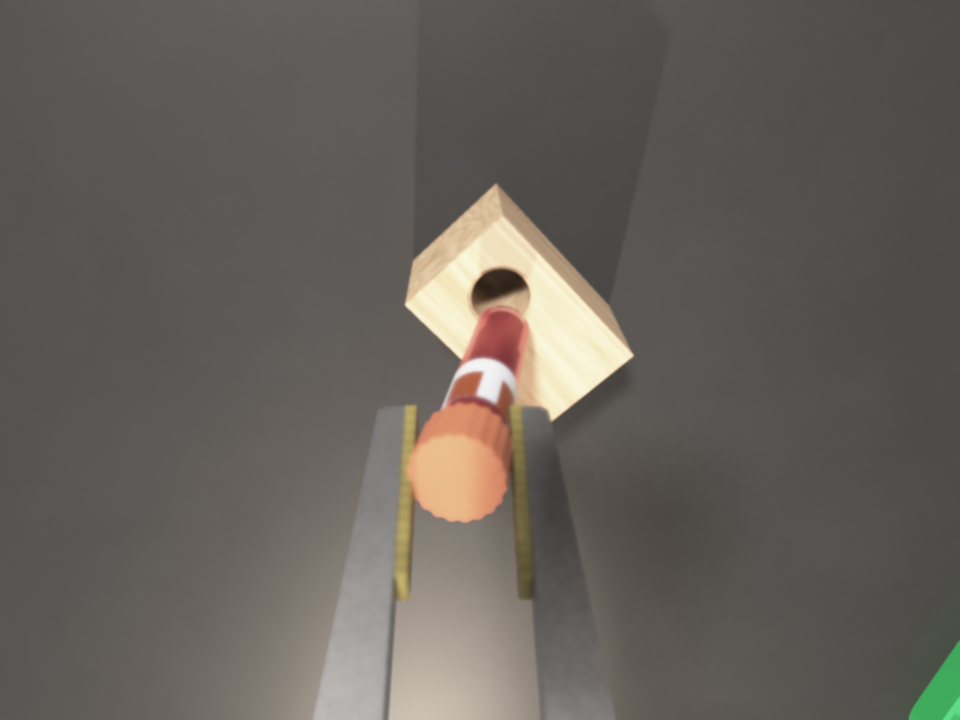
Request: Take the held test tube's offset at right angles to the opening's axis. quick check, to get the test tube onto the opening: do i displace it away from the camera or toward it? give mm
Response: toward the camera, 5.8 mm

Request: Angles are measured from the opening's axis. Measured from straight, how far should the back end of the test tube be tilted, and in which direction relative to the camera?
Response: 3°, away from the camera

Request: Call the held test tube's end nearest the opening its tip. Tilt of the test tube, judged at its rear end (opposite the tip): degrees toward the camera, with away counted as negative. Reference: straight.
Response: 3°

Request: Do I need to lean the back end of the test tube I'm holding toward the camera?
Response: No.

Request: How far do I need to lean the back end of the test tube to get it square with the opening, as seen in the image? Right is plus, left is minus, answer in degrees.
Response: 9°

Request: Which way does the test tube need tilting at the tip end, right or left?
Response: Left
